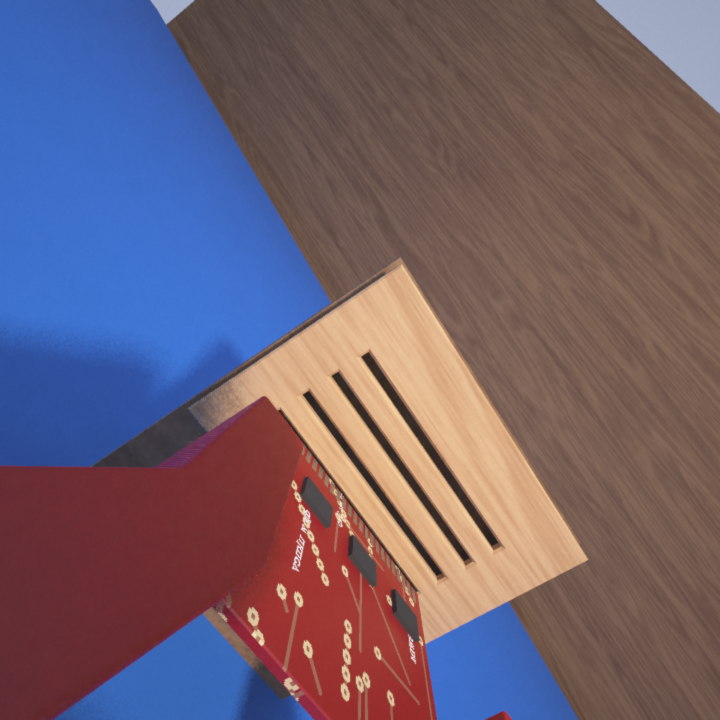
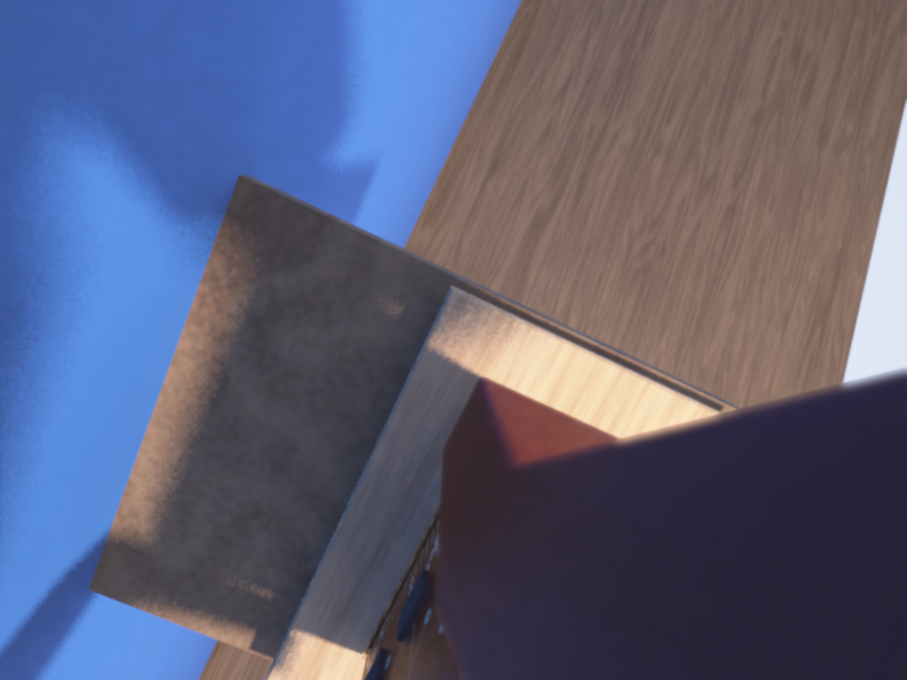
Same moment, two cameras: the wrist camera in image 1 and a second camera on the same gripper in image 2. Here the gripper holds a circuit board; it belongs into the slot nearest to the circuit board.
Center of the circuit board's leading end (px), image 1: (349, 509)
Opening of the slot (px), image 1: (348, 509)
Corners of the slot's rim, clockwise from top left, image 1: (272, 416), (280, 411), (417, 592), (410, 596)
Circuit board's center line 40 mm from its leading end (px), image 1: (336, 717)
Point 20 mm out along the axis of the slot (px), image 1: (344, 582)
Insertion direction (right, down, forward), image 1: [0.01, -0.24, 0.97]
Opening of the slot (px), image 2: (435, 534)
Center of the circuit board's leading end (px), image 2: (435, 534)
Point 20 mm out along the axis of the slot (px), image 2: (428, 631)
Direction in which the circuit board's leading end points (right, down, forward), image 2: [0.01, -0.24, 0.97]
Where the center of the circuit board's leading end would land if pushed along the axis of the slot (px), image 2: (435, 534)
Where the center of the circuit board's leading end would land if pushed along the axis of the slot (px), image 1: (349, 508)
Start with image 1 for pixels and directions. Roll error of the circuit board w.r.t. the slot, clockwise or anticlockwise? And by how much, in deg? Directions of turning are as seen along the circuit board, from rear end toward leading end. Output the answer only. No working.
0 degrees
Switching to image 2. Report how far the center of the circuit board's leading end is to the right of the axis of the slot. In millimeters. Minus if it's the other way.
0
